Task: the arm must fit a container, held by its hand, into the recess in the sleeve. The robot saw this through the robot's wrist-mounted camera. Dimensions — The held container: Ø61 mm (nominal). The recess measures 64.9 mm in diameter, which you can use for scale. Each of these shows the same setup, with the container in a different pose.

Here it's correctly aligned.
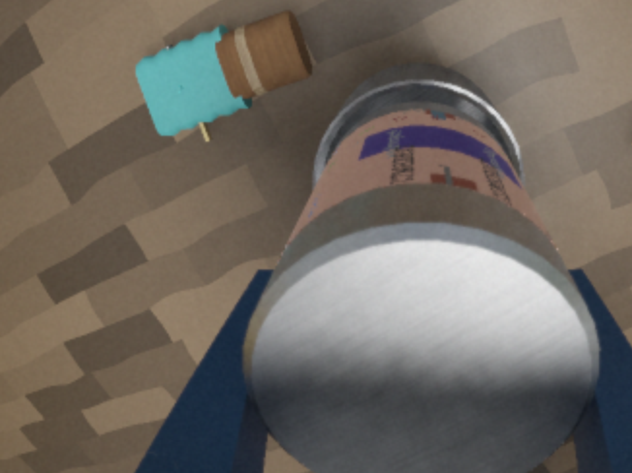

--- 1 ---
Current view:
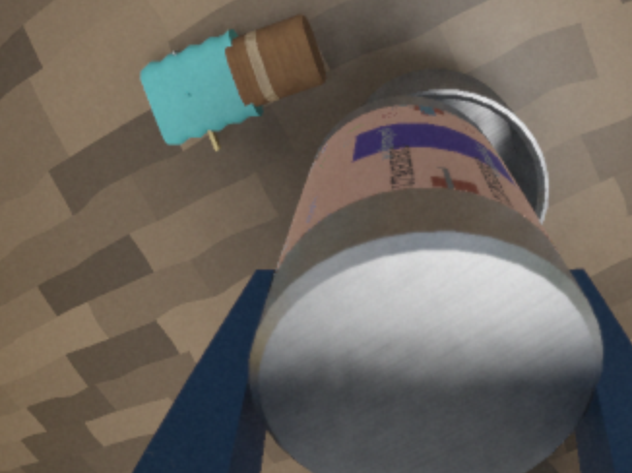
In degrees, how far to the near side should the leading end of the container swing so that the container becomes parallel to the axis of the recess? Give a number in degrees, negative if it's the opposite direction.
-1

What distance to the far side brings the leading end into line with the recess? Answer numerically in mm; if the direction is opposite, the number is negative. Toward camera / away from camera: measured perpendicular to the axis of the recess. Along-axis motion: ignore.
5

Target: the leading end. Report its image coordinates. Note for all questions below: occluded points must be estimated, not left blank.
[405, 188]

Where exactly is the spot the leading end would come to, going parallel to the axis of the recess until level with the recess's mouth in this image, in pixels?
[405, 186]

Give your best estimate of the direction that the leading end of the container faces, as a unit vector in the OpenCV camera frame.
[-0.06, -0.36, 0.93]

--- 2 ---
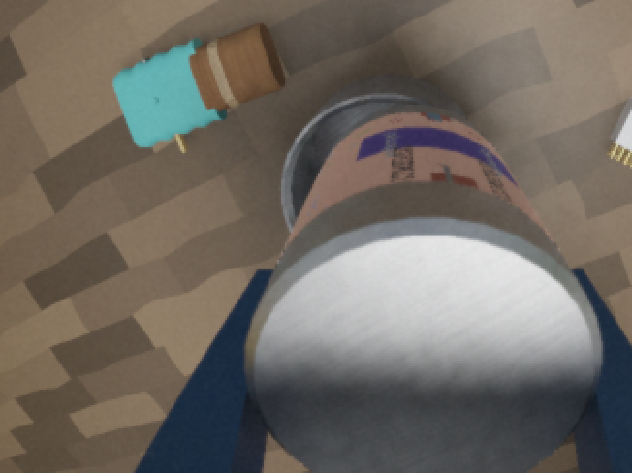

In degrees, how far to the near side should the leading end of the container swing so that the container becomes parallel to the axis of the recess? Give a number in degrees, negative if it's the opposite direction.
1

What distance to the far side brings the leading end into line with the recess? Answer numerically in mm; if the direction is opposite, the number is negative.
4

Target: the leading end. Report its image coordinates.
[413, 197]

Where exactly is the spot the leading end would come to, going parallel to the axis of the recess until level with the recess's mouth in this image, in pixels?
[413, 189]

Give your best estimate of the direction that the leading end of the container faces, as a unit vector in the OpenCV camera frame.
[-0.02, -0.32, 0.95]

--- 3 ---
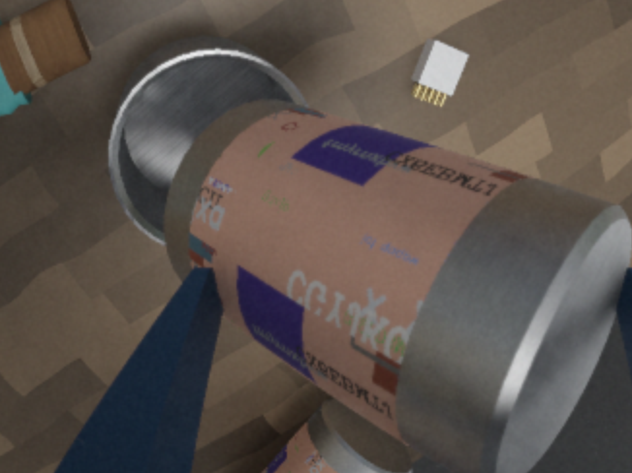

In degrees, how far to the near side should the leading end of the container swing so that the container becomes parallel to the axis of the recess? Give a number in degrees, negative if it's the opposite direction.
-11

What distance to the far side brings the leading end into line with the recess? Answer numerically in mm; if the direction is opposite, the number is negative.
-7

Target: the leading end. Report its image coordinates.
[253, 204]

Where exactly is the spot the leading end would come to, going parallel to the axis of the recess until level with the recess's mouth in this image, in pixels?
[237, 169]

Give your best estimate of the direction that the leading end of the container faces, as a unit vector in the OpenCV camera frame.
[-0.79, -0.29, 0.54]

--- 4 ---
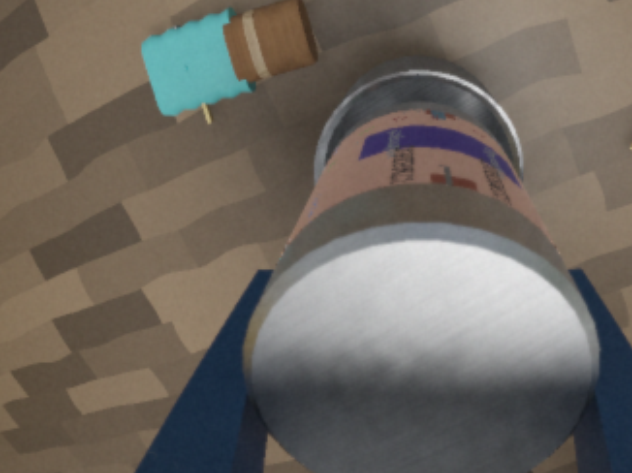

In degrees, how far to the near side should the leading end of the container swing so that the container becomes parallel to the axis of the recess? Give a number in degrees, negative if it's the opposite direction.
0

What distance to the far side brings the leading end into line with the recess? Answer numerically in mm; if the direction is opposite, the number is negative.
-3

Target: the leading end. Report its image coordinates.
[418, 194]

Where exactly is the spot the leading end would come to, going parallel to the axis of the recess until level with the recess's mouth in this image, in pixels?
[418, 183]

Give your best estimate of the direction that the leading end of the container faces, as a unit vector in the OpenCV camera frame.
[0.00, -0.33, 0.94]

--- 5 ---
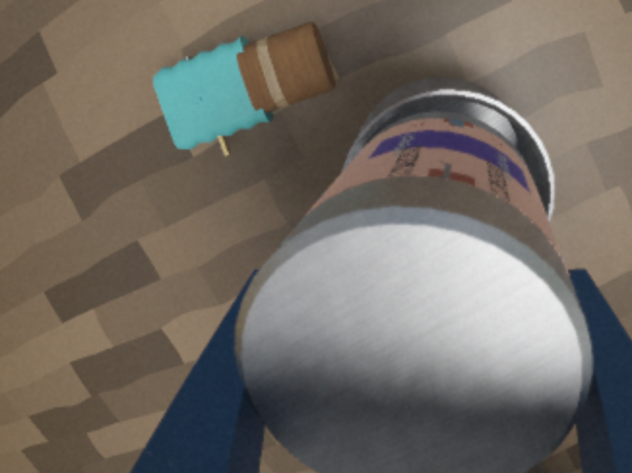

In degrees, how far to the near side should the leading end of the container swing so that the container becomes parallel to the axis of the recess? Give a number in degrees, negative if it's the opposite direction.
1

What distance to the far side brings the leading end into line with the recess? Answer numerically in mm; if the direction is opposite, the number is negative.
0

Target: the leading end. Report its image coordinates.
[440, 204]

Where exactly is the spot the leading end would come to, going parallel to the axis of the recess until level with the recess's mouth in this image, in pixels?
[439, 201]

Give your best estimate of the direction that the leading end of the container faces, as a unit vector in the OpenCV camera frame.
[0.10, -0.28, 0.95]

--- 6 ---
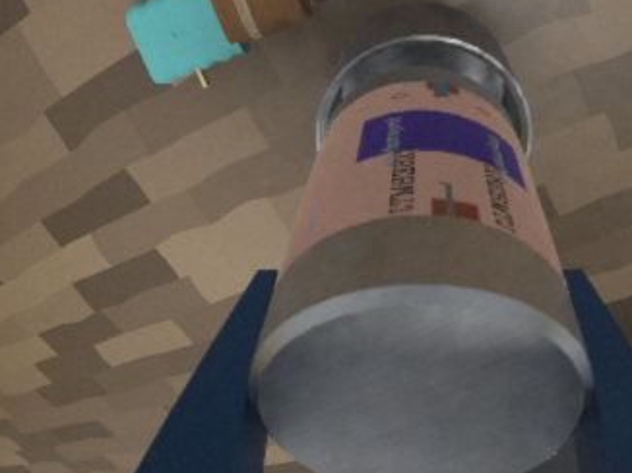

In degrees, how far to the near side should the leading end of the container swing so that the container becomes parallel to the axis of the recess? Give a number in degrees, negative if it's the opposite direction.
0

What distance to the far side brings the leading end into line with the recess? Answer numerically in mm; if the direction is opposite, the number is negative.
-1

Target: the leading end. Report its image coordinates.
[420, 156]

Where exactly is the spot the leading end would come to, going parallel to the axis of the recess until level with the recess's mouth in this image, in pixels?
[419, 142]

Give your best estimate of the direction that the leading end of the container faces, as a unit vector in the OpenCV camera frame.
[0.01, -0.52, 0.86]

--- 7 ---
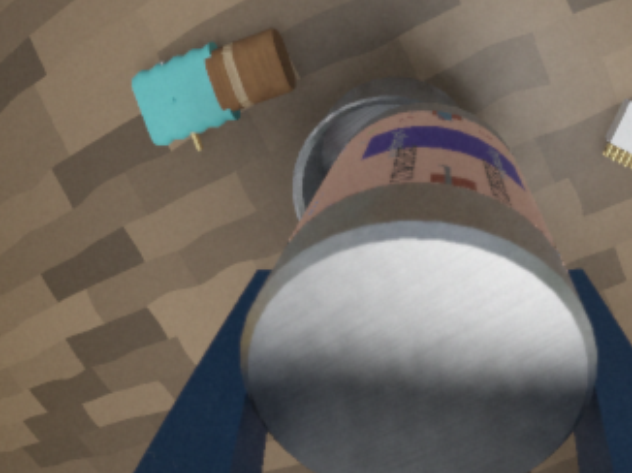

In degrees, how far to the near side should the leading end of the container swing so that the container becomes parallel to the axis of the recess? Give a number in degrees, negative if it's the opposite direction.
0

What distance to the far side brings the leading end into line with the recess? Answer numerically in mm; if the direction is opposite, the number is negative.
8

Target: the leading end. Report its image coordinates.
[426, 195]

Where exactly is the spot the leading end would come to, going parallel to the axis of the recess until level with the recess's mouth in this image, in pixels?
[426, 176]

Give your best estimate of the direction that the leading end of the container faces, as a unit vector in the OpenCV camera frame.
[0.03, -0.33, 0.94]
